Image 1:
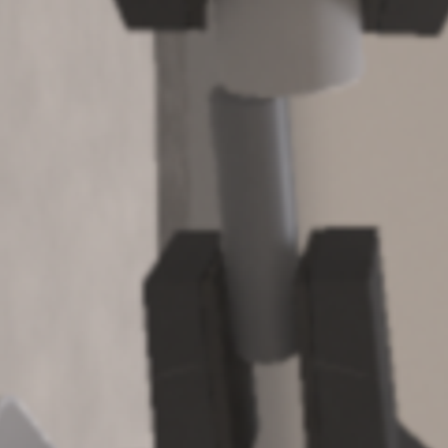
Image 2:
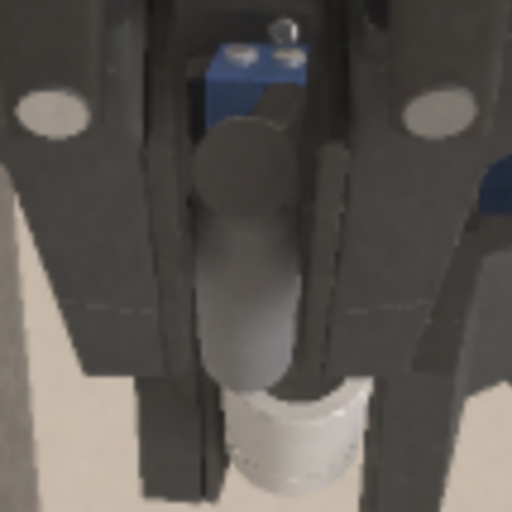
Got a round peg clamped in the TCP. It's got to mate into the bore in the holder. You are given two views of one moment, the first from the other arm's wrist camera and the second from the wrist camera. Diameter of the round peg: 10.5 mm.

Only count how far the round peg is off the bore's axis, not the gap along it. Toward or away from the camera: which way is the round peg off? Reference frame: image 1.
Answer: Away from the camera
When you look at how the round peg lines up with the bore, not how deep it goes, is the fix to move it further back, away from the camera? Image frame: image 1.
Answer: No
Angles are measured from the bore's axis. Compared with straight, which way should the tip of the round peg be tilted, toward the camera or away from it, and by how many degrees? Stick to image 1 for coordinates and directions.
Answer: Away from the camera, 2.6°
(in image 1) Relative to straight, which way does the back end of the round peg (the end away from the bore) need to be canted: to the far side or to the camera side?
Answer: Camera side
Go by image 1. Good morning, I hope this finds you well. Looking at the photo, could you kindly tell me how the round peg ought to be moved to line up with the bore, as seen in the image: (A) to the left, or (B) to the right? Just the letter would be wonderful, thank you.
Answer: B
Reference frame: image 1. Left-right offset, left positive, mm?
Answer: 5.9 mm
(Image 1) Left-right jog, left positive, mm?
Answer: -5.9 mm
